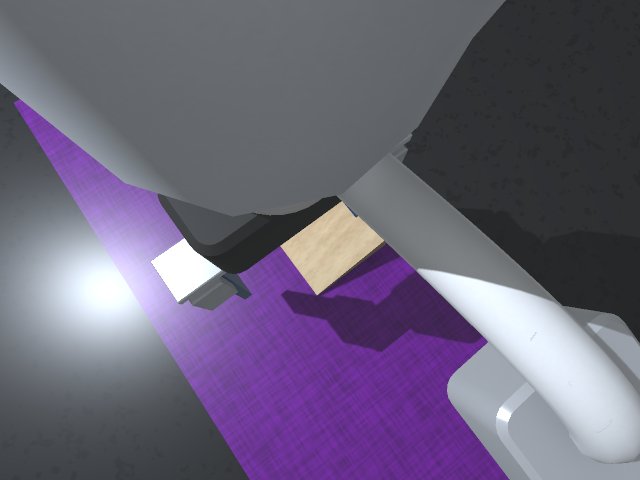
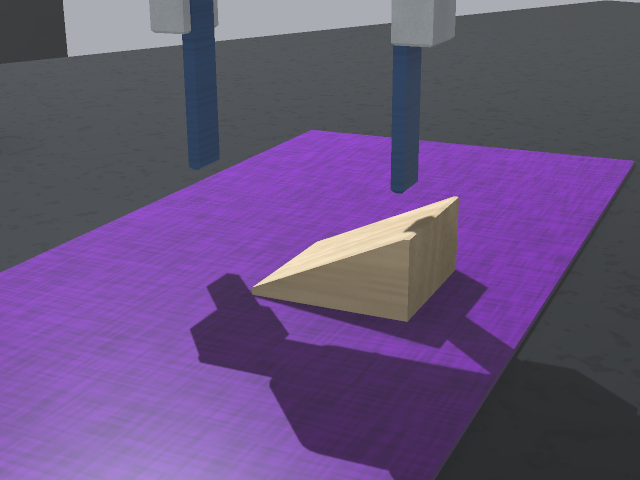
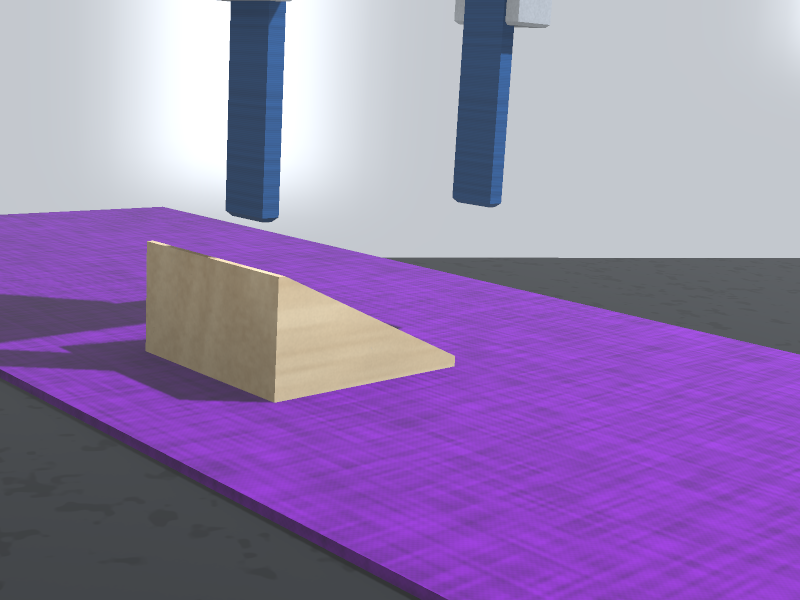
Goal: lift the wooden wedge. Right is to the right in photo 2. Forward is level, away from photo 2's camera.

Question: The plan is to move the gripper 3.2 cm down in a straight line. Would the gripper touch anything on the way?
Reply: Yes.
